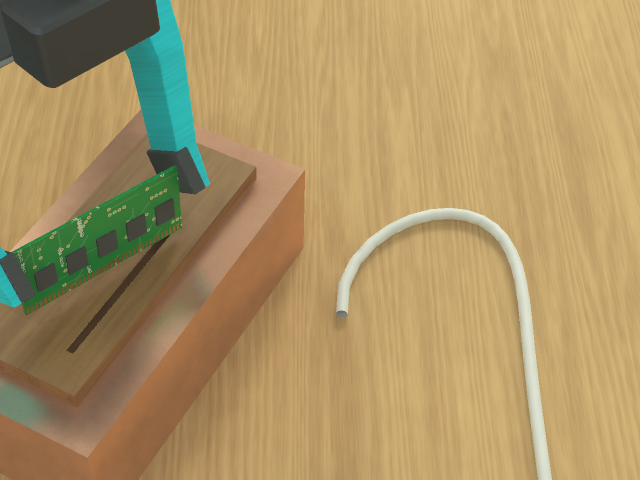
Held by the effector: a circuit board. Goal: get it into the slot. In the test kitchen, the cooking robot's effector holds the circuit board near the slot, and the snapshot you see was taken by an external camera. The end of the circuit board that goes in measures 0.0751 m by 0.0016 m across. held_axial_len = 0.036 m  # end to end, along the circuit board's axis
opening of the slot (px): (125, 284)
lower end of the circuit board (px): (105, 269)
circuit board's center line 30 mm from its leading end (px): (98, 217)
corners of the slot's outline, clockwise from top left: (172, 221), (178, 223), (73, 353), (66, 349)
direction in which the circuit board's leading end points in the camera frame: [-0.03, 0.68, 0.73]
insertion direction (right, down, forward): [-0.02, 0.65, 0.76]
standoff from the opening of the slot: 5.0 mm
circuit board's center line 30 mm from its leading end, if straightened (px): (97, 220)
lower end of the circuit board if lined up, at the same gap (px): (123, 276)
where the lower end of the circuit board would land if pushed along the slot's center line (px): (107, 277)
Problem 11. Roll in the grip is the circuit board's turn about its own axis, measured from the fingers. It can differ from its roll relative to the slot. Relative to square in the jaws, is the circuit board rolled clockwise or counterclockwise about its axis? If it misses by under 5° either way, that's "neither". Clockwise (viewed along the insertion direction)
neither
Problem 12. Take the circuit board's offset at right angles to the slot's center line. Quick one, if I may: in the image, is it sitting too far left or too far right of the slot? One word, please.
left
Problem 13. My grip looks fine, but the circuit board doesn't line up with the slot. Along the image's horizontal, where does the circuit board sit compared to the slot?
To the left of it.
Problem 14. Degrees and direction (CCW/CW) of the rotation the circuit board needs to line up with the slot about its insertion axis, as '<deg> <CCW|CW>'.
22 CCW
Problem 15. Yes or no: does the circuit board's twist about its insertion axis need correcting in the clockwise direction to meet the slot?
No
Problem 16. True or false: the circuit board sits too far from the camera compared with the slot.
True
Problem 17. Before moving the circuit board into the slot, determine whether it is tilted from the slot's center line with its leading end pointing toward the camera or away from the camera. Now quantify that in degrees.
toward, 2°
